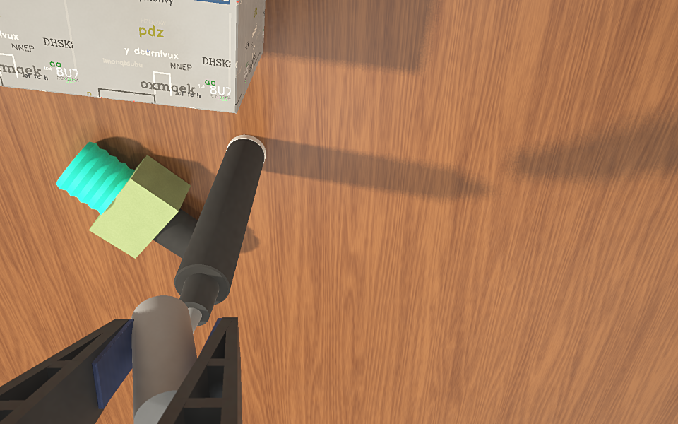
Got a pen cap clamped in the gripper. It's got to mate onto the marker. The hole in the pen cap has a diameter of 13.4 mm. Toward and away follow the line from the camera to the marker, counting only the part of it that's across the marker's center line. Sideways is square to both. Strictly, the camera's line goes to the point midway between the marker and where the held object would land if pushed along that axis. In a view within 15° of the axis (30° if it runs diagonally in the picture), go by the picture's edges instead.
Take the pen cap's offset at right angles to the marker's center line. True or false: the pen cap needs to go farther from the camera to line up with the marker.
True

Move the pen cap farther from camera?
Yes

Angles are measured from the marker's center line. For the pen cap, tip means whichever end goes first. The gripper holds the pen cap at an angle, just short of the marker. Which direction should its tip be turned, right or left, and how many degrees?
Right, 17 degrees

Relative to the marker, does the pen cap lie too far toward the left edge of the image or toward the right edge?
It lies too far toward the left edge.

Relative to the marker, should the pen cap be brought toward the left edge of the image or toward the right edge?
It should be brought toward the right edge.

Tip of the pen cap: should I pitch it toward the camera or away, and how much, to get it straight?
Toward, 13°

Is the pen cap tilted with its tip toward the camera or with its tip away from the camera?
It's tilted 13° with its tip away from the camera.

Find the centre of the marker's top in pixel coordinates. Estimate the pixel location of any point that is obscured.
(185, 335)

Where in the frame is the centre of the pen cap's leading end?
(160, 317)

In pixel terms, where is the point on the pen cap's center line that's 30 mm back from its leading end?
(168, 392)

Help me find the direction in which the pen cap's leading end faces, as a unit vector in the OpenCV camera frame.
[-0.35, -0.44, 0.83]

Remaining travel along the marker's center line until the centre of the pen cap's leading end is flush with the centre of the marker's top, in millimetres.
11 mm

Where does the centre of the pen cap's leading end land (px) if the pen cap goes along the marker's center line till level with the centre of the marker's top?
(170, 292)
